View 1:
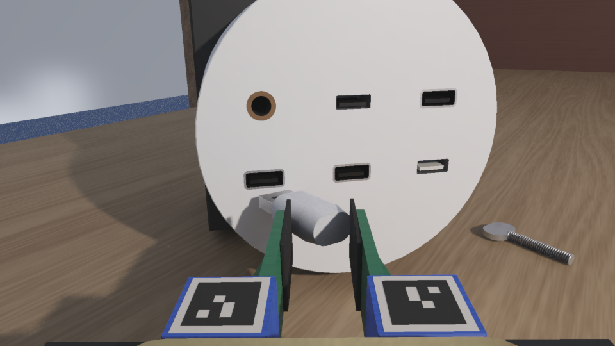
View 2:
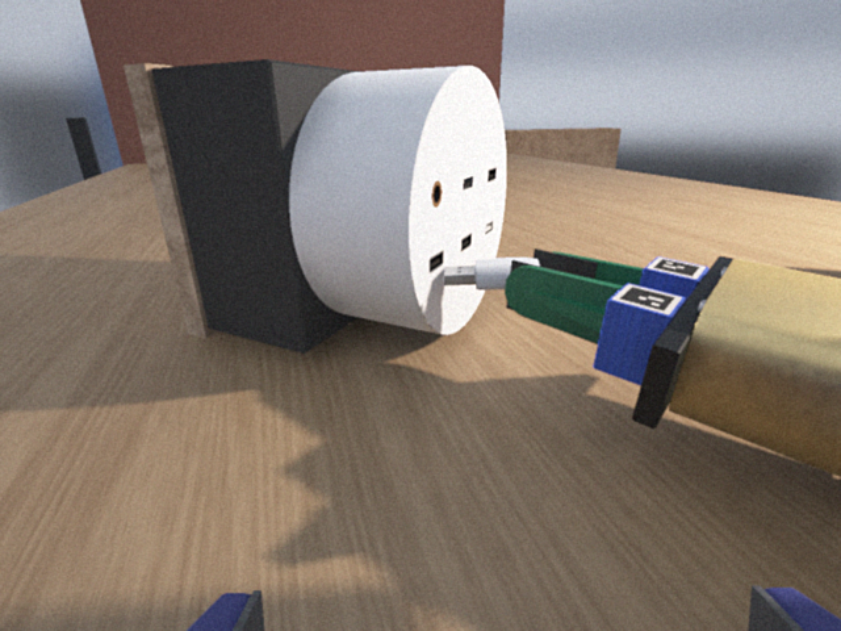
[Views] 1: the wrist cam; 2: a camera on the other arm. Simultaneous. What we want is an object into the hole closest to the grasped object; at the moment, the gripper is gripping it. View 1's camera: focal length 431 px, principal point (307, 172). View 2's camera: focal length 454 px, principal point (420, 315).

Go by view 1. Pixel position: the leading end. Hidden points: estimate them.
(274, 198)
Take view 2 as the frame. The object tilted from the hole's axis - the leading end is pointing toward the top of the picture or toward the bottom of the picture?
Down
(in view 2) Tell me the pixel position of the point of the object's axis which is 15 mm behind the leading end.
(483, 274)
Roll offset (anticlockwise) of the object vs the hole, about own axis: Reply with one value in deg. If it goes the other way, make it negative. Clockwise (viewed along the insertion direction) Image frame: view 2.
-0.3
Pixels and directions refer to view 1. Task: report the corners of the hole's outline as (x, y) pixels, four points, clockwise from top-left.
(245, 173), (282, 170), (283, 185), (246, 187)
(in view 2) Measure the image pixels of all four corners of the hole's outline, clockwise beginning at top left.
(429, 259), (443, 250), (443, 263), (429, 272)
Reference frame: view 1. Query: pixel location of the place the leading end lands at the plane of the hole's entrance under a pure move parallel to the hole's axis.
(273, 196)
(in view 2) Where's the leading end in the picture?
(444, 276)
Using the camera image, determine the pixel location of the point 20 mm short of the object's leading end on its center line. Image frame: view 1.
(304, 213)
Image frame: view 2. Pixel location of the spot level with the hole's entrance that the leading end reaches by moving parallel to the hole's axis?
(439, 275)
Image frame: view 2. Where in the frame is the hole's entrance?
(436, 261)
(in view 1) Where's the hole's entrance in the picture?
(264, 179)
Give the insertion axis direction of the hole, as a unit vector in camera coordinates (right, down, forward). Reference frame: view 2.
[-0.89, -0.17, 0.41]
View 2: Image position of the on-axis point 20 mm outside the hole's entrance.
(486, 268)
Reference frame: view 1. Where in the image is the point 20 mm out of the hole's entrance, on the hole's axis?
(272, 200)
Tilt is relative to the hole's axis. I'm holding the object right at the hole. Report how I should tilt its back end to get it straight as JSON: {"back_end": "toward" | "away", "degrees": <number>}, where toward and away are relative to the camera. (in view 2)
{"back_end": "toward", "degrees": 17.1}
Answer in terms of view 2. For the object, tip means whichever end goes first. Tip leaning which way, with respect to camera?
Toward the camera.
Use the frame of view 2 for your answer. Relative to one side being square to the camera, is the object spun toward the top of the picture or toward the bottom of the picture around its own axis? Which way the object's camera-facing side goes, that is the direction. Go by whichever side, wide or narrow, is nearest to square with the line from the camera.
Down
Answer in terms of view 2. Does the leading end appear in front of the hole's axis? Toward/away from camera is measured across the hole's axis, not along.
No
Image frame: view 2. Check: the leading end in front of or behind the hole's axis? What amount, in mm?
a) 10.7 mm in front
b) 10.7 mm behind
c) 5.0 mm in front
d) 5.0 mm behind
d
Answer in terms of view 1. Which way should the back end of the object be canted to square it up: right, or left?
It should be canted left.
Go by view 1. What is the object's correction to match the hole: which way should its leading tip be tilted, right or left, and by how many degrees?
Right, 19.9 degrees
